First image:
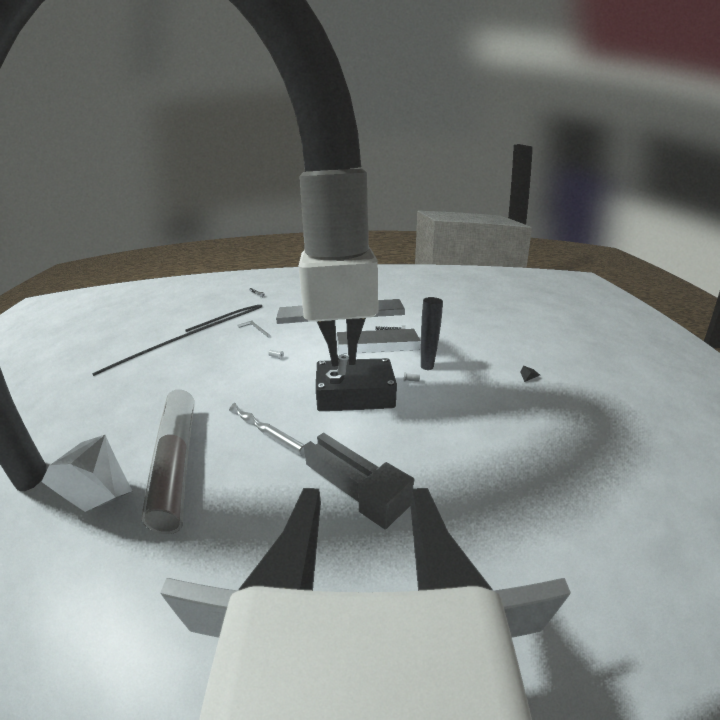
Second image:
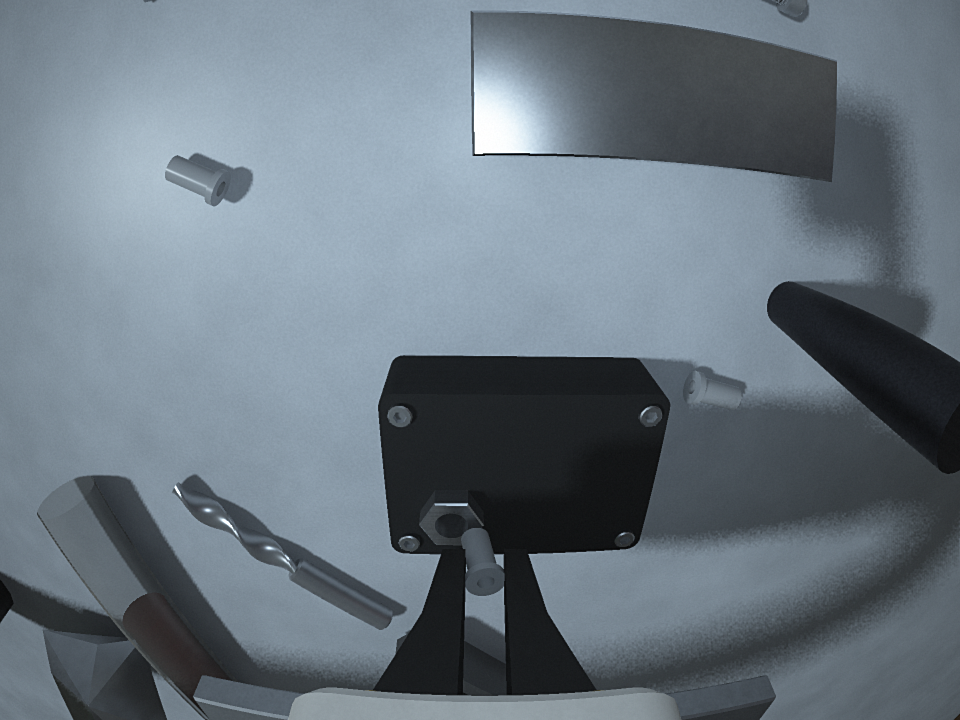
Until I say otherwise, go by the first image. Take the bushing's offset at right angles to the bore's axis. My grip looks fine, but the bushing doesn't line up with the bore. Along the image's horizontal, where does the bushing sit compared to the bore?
To the right of it.

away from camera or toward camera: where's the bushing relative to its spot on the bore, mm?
toward camera, 2.6 mm

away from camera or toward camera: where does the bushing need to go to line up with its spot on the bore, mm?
away from camera, 2.6 mm

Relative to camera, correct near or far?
Far

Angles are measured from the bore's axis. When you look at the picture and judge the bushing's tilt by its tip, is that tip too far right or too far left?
The tip is too far left.
